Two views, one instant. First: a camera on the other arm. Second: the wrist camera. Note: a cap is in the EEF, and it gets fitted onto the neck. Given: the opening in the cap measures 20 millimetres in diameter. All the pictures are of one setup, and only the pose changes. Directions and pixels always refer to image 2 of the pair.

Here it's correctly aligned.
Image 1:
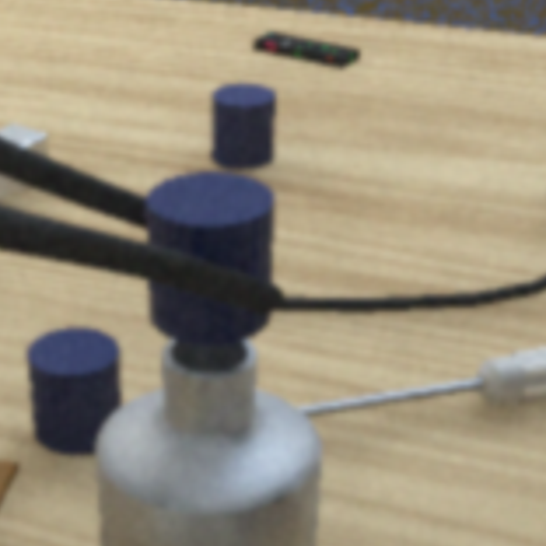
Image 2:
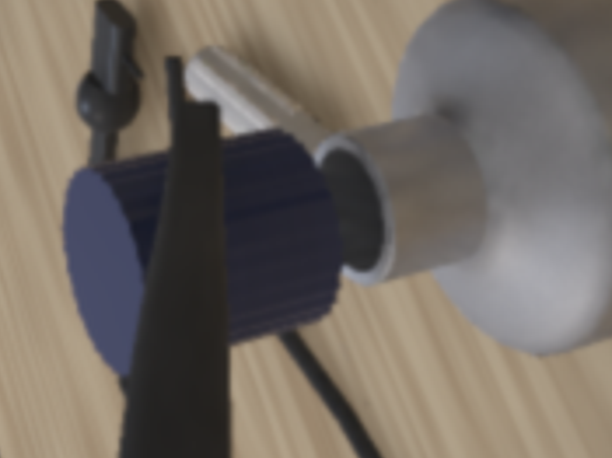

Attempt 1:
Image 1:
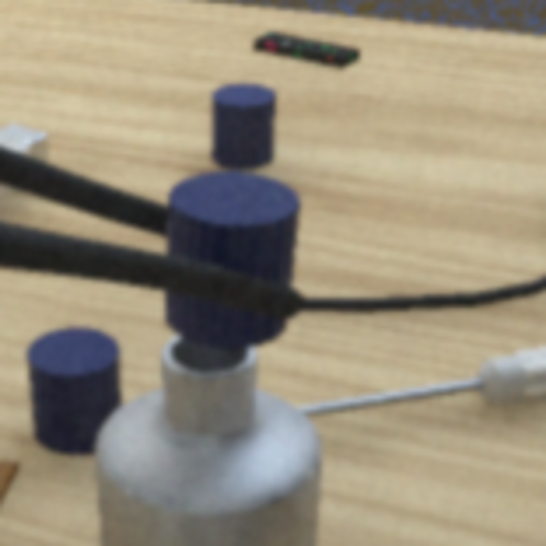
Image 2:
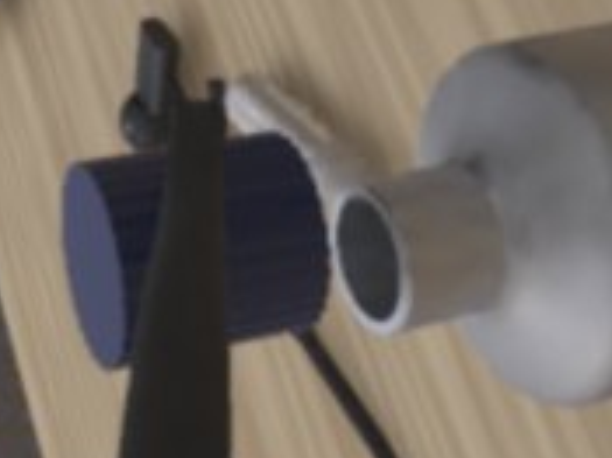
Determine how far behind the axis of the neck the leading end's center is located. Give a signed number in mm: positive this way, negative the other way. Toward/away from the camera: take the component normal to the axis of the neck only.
-2
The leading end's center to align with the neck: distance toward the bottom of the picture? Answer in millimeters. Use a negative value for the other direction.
+6
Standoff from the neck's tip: 11 mm

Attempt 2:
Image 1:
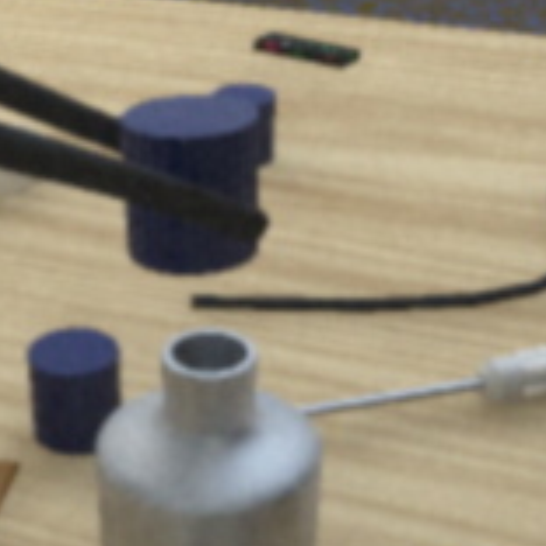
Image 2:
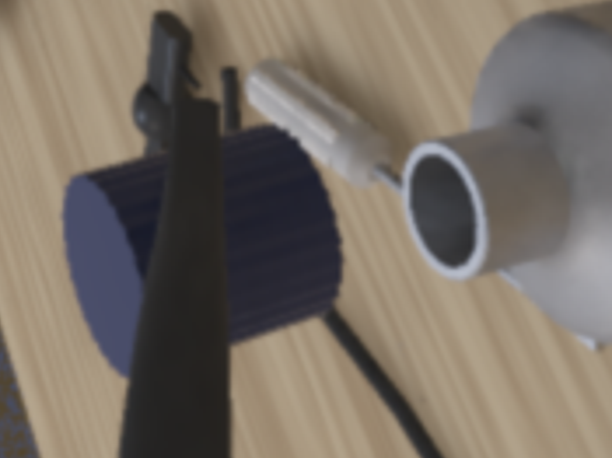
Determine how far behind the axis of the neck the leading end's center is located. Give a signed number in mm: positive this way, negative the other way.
-10
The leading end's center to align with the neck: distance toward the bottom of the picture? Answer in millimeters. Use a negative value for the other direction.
+4
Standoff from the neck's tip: 28 mm

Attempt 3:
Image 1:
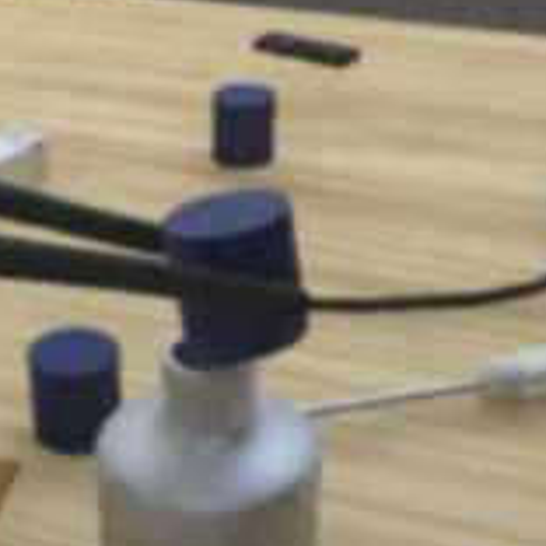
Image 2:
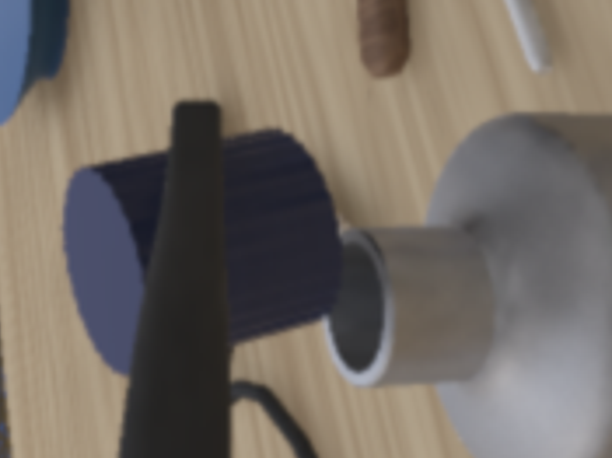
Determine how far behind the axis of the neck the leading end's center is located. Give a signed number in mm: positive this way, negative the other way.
0
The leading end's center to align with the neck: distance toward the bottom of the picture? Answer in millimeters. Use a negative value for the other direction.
+10
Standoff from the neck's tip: 8 mm

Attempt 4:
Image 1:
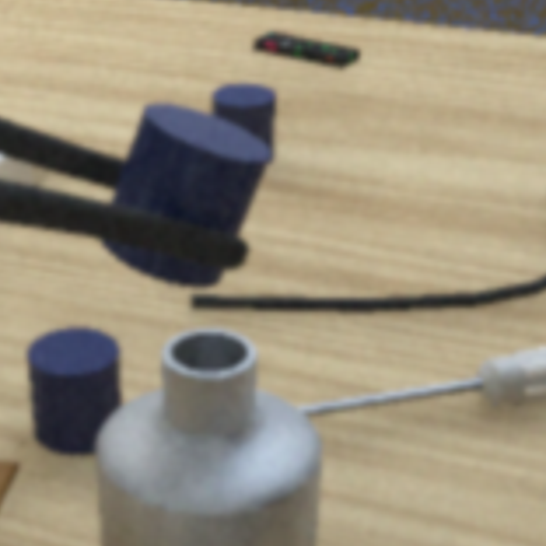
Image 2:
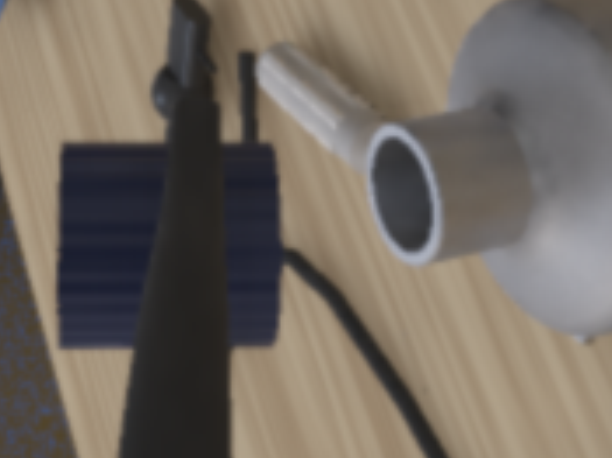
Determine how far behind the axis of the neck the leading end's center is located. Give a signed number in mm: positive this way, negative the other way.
-11
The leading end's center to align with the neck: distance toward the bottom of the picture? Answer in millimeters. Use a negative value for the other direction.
-3
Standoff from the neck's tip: 25 mm
